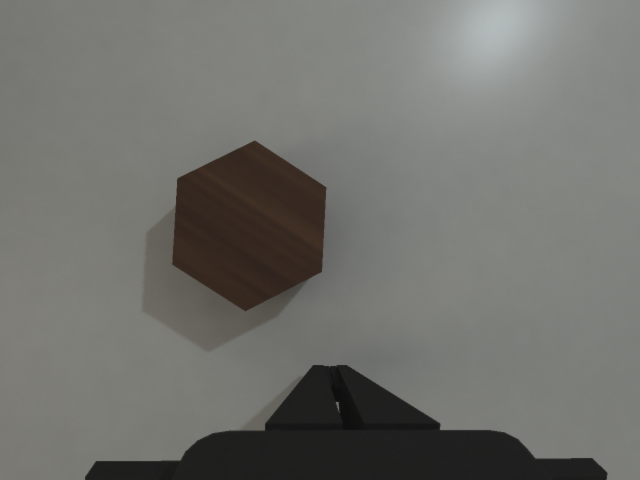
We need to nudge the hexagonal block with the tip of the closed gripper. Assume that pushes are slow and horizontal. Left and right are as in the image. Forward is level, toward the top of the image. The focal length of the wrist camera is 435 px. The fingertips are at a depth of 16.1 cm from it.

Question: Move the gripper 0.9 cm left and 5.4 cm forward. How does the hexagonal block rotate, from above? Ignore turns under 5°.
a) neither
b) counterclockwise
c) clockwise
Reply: b

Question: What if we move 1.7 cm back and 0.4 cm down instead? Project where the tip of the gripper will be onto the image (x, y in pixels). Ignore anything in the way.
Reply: (327, 414)
